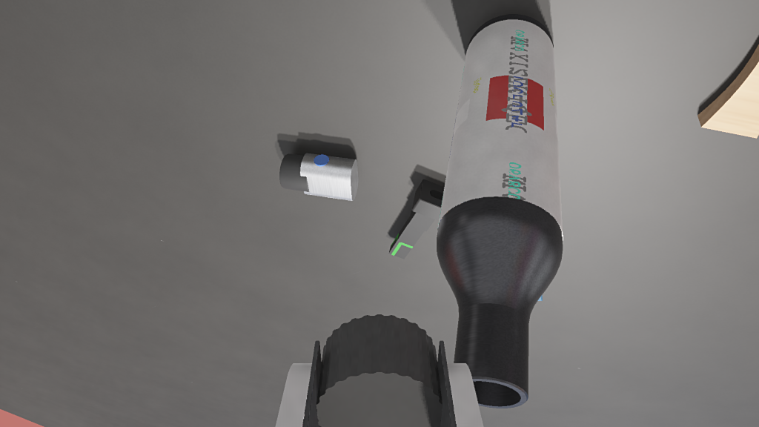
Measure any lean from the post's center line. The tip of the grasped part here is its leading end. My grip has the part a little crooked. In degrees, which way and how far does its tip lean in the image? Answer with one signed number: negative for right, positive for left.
11.8°
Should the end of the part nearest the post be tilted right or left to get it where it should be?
right
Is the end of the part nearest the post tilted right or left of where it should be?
left
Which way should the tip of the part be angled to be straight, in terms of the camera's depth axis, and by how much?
Toward the camera, 18.0°
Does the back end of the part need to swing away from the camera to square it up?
Yes
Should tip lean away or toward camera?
toward
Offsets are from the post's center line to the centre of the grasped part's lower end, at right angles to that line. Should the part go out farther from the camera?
Yes
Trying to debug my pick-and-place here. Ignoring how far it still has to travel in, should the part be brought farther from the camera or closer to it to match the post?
Farther
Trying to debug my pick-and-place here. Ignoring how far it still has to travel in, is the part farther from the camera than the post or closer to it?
Closer
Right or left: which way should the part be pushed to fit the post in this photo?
It should be pushed to the right.
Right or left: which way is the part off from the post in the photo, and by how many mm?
Left, 21.4 mm
